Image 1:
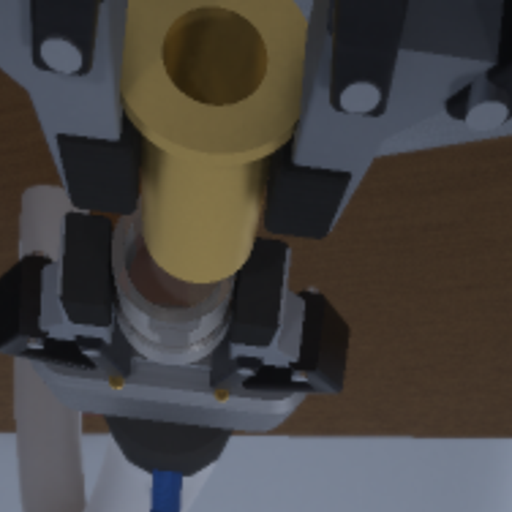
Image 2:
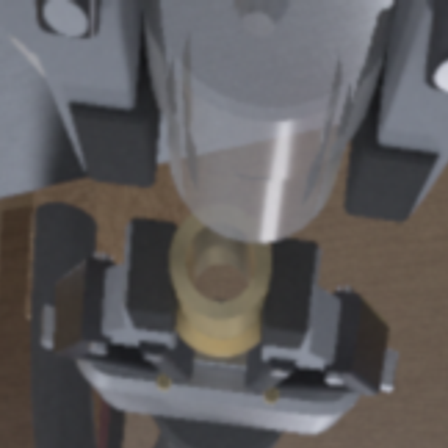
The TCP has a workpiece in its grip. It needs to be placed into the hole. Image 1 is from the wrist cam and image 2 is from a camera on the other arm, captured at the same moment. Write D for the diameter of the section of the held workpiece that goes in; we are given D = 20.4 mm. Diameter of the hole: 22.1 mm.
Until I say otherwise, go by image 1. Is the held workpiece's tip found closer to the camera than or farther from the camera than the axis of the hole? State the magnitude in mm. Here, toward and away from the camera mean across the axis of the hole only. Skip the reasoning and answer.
closer, 5.3 mm

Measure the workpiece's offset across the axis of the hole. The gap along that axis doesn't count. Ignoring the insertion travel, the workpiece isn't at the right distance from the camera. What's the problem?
It's too close to the camera.

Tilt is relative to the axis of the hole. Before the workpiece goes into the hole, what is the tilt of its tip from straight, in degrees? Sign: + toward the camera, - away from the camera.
+14°

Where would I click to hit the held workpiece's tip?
[199, 229]

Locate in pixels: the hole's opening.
[175, 255]

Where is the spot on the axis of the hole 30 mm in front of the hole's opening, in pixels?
[176, 182]

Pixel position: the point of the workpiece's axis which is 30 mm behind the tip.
[213, 75]

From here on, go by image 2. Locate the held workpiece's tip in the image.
[220, 263]

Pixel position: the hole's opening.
[254, 153]

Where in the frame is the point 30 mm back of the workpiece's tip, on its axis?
[221, 293]

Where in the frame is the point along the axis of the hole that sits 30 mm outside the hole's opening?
[244, 250]

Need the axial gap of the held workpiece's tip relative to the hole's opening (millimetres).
25.9 mm

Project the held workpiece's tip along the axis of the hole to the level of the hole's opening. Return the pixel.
[223, 182]

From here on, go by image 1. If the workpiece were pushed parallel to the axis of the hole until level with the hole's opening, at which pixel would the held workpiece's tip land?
[193, 283]
